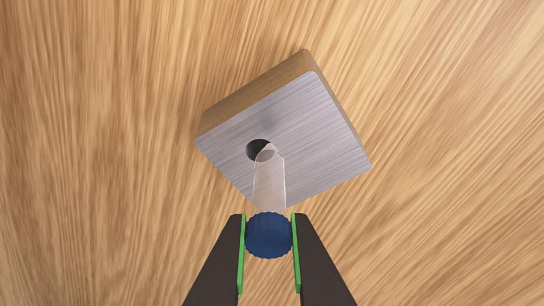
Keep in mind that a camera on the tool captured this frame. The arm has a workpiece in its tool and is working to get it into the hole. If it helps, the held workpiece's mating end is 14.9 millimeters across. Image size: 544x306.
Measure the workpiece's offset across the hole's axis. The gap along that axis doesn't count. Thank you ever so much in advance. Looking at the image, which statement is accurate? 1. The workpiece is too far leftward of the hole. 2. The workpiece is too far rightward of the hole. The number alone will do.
2
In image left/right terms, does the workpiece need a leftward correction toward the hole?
Yes
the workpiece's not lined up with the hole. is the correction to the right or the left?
to the left
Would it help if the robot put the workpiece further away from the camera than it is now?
Yes
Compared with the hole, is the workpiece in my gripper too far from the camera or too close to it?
It's too close to the camera.
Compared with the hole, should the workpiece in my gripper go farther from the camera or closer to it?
It should go farther from the camera.
